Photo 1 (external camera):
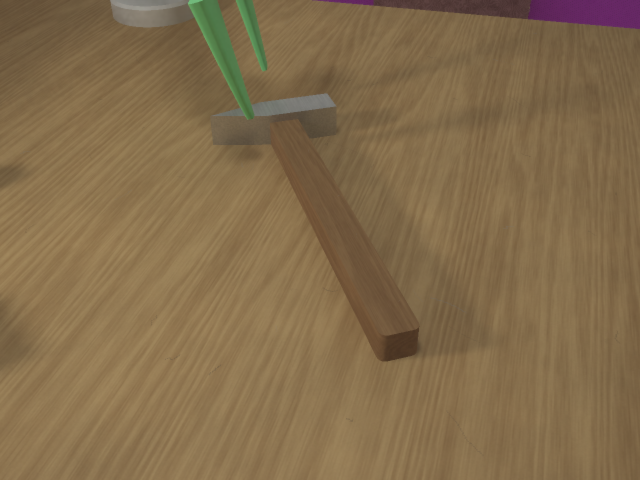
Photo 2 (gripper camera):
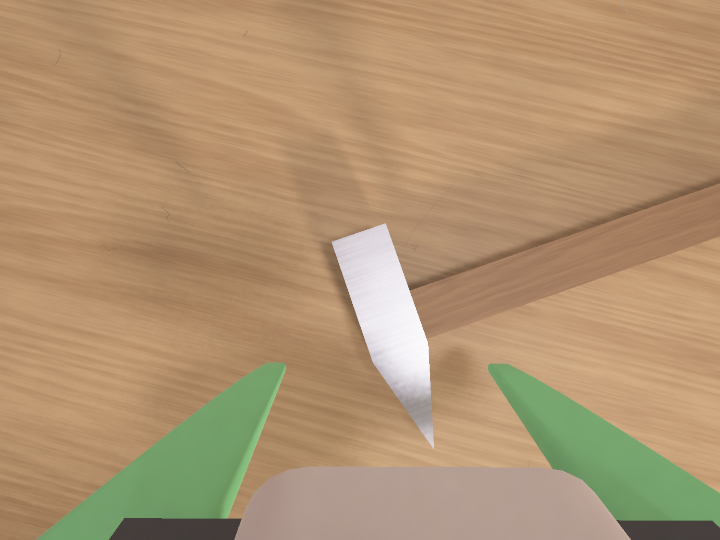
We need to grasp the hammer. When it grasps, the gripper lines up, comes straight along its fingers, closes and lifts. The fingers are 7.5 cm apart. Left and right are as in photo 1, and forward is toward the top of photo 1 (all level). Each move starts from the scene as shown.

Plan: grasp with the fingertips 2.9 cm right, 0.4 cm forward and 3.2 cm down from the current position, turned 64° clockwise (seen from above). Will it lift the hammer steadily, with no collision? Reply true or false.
false

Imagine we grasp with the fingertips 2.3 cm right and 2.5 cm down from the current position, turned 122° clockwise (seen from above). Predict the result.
It's held firmly, and lifts cleanly.

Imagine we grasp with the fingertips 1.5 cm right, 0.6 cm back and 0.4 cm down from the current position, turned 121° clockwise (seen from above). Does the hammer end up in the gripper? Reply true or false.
false

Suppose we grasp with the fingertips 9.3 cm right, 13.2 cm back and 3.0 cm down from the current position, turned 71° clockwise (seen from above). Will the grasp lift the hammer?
No.

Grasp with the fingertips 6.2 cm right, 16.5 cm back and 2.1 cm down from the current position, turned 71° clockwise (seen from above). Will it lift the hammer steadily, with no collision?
No

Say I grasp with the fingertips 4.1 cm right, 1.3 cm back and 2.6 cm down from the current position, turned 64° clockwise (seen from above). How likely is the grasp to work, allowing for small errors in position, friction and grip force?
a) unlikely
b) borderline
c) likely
c
